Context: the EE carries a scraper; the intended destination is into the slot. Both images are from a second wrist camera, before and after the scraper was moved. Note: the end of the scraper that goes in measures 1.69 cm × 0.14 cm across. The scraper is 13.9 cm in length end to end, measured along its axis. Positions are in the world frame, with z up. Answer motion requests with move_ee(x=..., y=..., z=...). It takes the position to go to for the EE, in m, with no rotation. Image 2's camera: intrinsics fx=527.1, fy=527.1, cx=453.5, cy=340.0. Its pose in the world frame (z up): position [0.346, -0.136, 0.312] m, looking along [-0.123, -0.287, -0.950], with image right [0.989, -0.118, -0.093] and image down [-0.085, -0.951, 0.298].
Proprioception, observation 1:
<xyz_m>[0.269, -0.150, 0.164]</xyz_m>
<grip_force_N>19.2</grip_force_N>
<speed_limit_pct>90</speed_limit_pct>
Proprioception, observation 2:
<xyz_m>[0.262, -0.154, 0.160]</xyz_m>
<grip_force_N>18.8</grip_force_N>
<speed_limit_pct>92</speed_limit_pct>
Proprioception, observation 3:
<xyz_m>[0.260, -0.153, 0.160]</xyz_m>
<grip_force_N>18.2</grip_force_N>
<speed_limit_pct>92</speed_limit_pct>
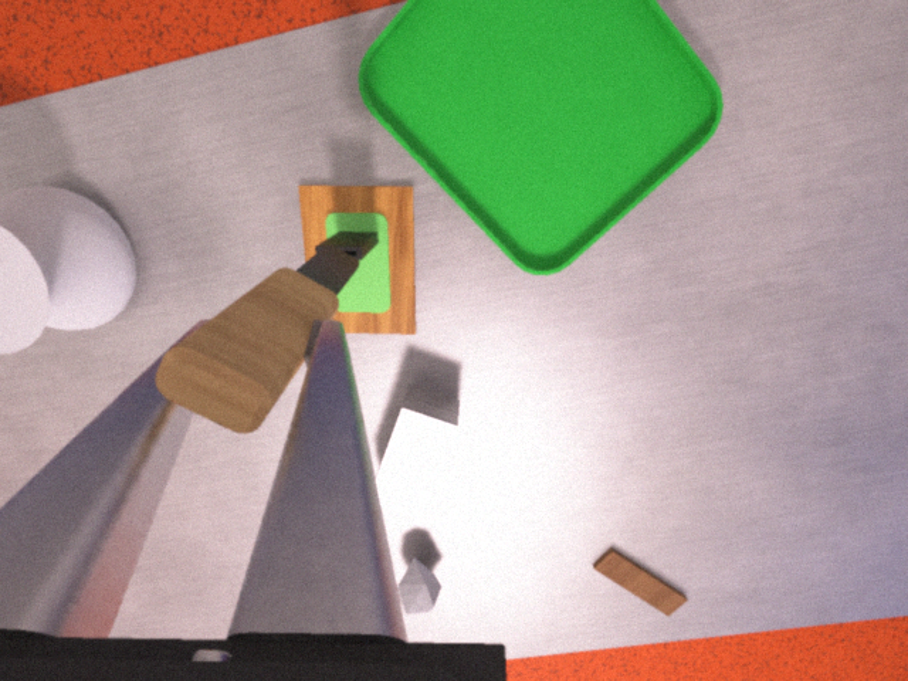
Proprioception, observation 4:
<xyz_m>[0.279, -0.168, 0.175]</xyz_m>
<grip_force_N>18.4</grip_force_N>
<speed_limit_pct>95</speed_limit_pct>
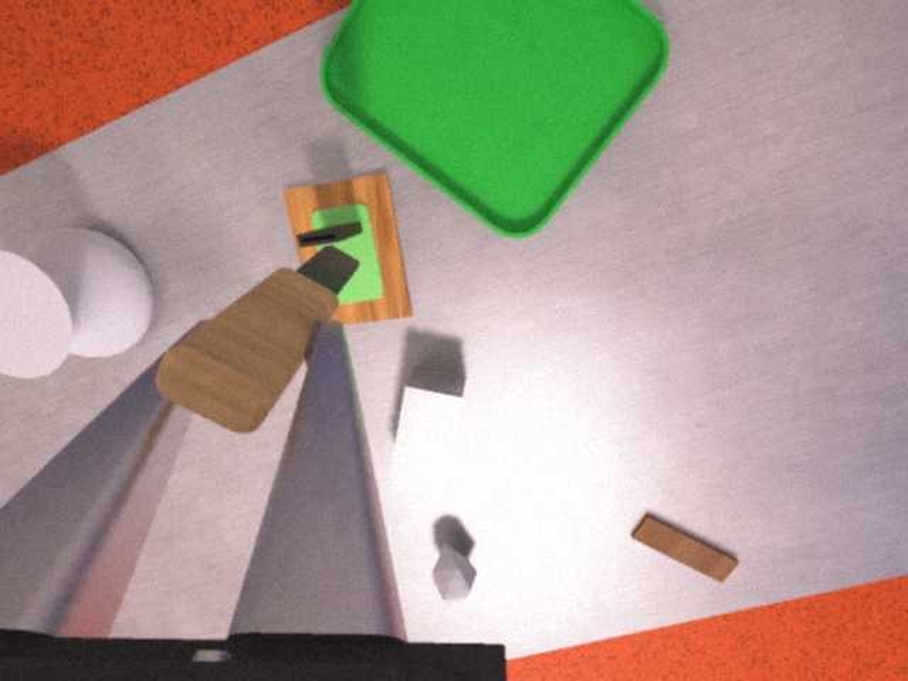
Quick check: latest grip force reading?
18.4 N
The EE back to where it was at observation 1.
move_ee(x=0.269, y=-0.150, z=0.164)
